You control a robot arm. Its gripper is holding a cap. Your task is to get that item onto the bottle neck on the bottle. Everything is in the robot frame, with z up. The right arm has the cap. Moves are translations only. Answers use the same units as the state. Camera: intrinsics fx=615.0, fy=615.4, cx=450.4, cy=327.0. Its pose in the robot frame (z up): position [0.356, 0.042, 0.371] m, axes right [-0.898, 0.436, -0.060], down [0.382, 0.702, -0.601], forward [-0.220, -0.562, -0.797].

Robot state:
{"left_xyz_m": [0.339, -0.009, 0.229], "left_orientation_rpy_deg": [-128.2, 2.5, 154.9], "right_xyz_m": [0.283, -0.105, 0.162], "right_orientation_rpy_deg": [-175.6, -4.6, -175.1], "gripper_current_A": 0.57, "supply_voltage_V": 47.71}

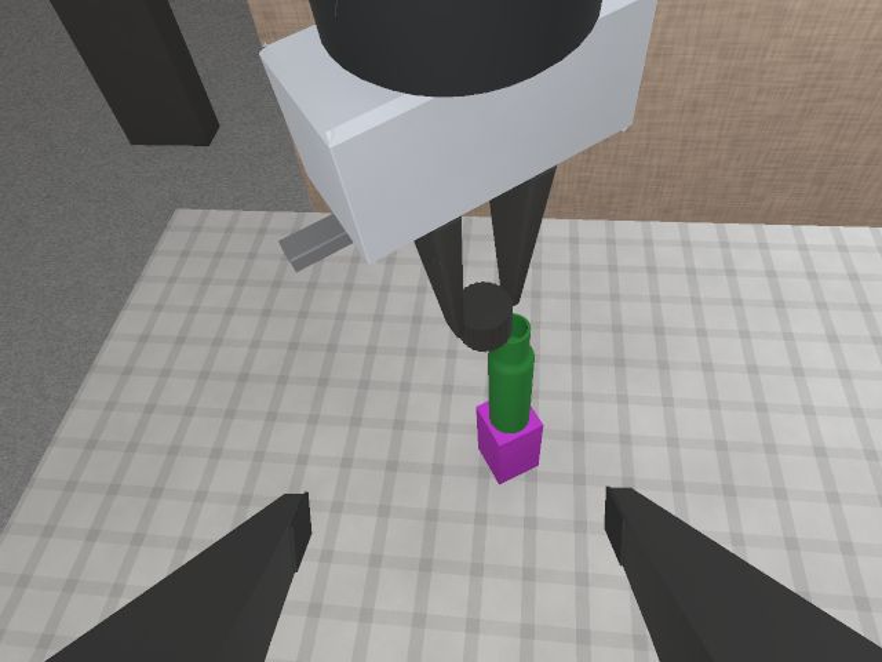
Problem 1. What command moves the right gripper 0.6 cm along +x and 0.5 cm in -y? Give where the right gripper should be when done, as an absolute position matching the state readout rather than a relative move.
[0.289, -0.110, 0.162]
